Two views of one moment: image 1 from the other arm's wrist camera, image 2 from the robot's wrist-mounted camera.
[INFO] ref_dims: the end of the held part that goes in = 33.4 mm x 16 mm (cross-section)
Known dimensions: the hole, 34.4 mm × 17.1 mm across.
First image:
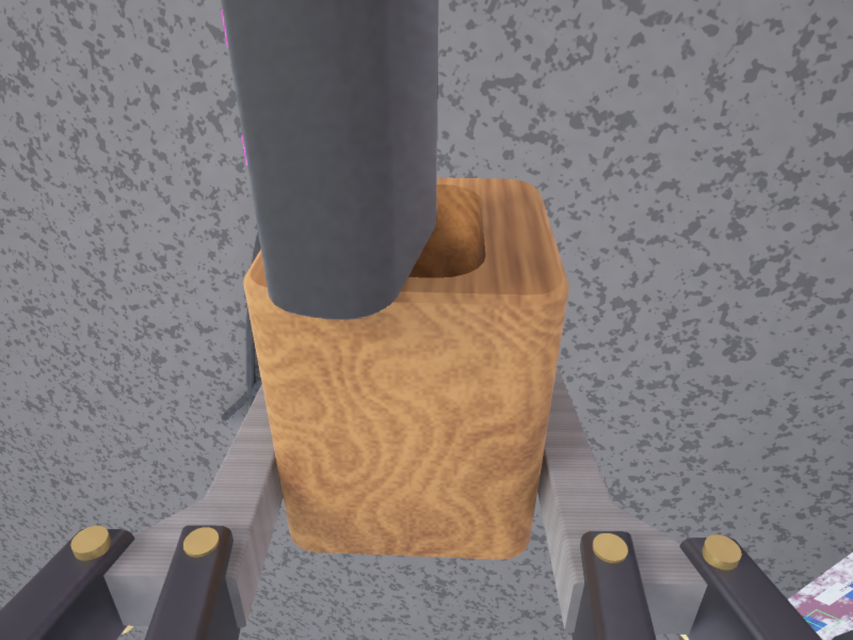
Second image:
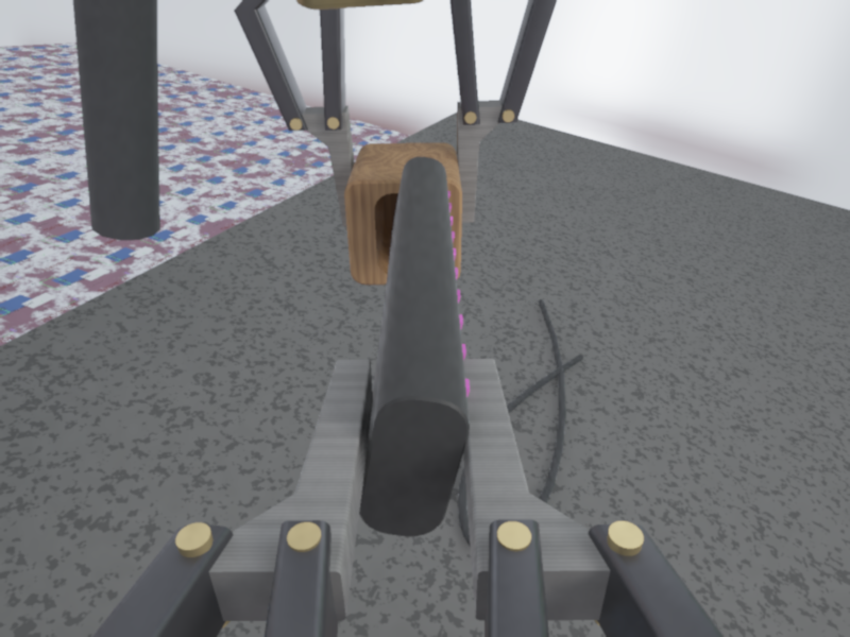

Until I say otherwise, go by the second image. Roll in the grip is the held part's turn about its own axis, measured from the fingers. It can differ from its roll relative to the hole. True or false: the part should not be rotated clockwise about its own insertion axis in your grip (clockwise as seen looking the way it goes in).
True
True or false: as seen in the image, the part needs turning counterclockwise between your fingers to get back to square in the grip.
True
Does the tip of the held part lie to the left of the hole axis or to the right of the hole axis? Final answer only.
Right
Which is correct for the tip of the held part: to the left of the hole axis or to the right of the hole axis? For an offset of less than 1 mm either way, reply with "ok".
Right
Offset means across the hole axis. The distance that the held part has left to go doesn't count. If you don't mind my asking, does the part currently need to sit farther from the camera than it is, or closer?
farther
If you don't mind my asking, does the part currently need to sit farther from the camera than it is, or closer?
farther
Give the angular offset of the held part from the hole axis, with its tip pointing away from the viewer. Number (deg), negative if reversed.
0
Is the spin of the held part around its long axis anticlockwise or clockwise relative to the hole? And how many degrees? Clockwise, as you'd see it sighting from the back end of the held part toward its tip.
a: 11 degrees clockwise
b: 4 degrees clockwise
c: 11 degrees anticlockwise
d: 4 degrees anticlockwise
a
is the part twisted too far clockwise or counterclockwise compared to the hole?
clockwise
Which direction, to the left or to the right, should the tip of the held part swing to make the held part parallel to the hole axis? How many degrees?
0 degrees
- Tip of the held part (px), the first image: x=361, y=254
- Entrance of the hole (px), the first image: x=428, y=223
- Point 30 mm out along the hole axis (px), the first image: x=430, y=12
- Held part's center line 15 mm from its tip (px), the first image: x=354, y=144
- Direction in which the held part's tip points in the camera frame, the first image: [0.00, 0.84, 0.55]
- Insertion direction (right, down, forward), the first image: [0.00, 0.83, 0.55]
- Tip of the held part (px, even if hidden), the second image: x=419, y=201
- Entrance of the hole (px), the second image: x=397, y=236
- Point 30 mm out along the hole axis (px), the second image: x=393, y=270
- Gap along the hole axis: 2.1 mm
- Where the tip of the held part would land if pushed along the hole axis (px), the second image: x=419, y=199
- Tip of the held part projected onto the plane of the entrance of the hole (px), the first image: x=362, y=267
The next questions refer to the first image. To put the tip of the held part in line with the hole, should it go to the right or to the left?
Right
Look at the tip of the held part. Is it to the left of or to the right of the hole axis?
Left
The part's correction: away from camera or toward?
Away from the camera.
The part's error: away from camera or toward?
Toward the camera.
